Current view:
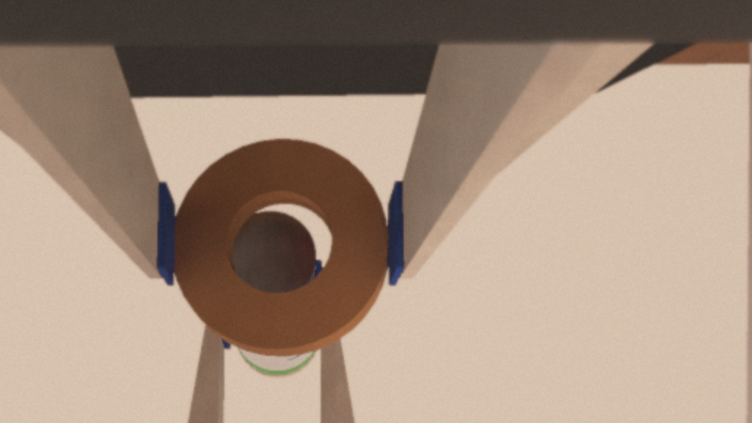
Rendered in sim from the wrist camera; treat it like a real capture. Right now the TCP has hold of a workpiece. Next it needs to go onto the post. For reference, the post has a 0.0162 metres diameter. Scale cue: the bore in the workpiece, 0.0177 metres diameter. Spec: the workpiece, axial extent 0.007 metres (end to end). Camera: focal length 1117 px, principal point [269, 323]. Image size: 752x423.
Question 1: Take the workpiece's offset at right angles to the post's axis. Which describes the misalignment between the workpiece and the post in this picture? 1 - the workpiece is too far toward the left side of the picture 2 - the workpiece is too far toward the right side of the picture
2

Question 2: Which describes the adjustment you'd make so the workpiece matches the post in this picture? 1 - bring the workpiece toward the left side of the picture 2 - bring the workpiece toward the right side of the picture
1

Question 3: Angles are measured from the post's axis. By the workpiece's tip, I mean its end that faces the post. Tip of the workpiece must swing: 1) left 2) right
1

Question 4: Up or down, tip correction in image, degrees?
Up 4°
